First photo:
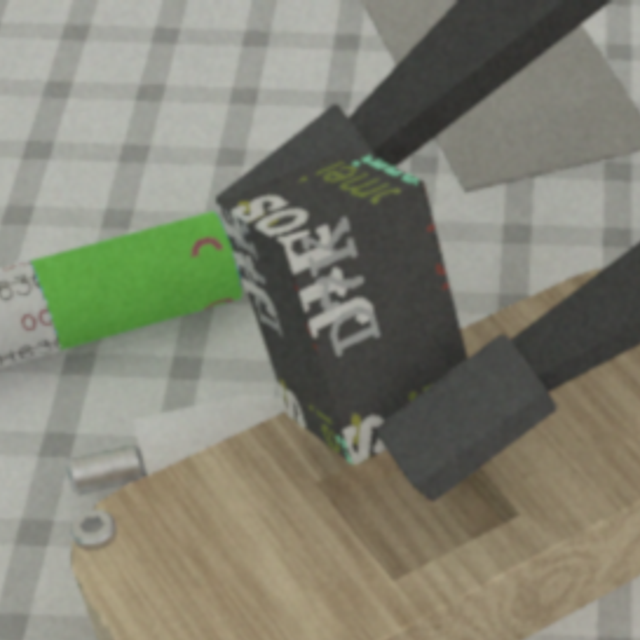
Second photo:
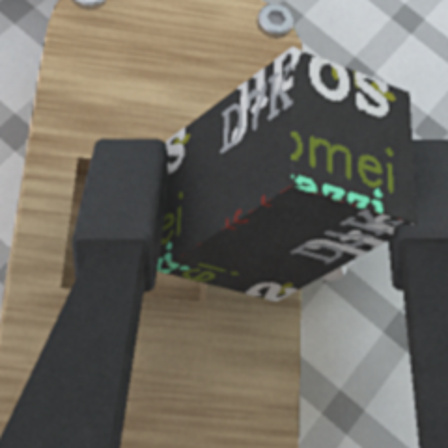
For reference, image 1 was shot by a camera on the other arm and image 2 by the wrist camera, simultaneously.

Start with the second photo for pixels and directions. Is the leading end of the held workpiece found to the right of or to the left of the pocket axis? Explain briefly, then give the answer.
Lower end at (219, 222), pocket at (140, 228)
Gap along the axis ≈ 7.6 mm
Pushed straight in, it lands at (209, 243)
Its miss has a component of 68.5 px to the right
Scale that way ≈ 6.93 px/mm
Offset = 68.5 / 6.93 = 9.9 mm
Answer: Right
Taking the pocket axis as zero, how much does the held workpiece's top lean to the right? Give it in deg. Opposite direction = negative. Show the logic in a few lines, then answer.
Lower end at (219, 222)
30 mm back along its center line: (350, 138)
If it were straight, that would be at (271, 122)
The difference has a component of 81.0 px to the right
At about 8.04 px/mm, that's 81.0 / 8.04 = 10.1 mm
Its top leans asin(10.1 / 30) = 20° that way, so its lower end points to the left
Answer: 20
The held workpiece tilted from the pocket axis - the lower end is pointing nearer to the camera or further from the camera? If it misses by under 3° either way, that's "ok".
Nearer
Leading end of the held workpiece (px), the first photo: (382, 410)
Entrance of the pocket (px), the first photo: (417, 498)
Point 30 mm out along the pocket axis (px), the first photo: (407, 336)
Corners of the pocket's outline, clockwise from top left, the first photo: (314, 482), (439, 421), (521, 514), (393, 581)
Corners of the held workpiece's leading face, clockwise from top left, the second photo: (164, 142), (277, 177), (275, 302), (155, 271)
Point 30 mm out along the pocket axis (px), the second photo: (178, 131)
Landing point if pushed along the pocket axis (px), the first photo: (385, 448)
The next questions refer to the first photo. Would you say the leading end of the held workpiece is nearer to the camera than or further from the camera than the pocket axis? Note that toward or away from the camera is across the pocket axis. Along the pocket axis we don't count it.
Further
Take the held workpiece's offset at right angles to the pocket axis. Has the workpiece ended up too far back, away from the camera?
Yes
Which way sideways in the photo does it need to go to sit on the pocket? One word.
right
